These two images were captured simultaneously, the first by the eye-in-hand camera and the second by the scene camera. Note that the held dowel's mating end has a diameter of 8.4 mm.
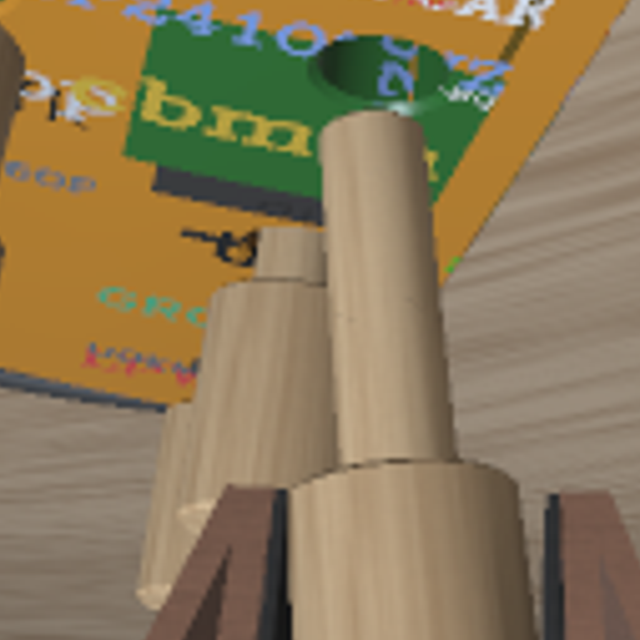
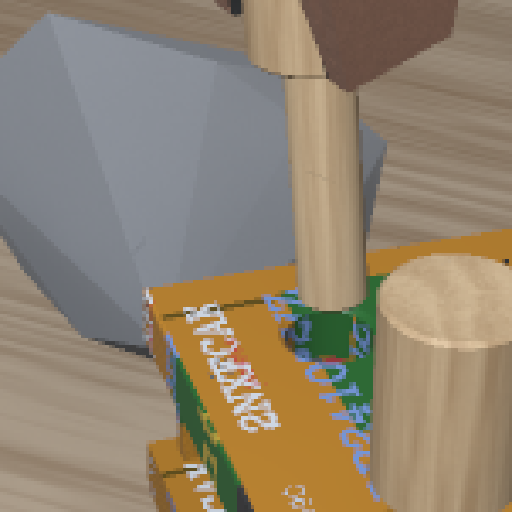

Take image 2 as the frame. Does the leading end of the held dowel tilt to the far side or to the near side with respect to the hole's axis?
near side
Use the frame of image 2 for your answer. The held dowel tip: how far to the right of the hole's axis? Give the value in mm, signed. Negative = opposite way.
0
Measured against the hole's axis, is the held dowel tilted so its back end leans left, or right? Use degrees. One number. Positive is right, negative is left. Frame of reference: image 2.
-5
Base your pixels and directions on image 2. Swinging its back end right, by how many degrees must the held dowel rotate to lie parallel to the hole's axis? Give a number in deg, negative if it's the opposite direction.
5
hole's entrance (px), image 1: (383, 77)
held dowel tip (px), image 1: (371, 132)
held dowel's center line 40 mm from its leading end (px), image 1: (412, 609)
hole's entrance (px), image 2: (329, 332)
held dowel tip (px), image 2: (333, 297)
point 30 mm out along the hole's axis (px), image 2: (337, 116)
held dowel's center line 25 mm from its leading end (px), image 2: (321, 102)
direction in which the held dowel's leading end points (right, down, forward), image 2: [0.01, 0.86, 0.51]
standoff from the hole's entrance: 5 mm
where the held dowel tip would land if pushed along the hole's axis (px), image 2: (332, 334)
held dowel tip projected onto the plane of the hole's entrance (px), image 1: (377, 76)
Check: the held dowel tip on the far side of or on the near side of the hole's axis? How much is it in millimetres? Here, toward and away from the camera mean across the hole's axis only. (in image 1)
0 mm
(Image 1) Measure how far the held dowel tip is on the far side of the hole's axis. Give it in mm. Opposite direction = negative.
0
